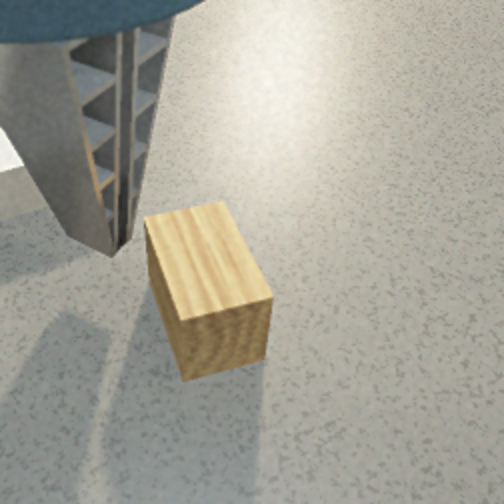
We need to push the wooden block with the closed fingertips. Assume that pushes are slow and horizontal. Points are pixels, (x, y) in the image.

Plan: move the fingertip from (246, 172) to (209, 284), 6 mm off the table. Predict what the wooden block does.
It slides along with almost no turn.
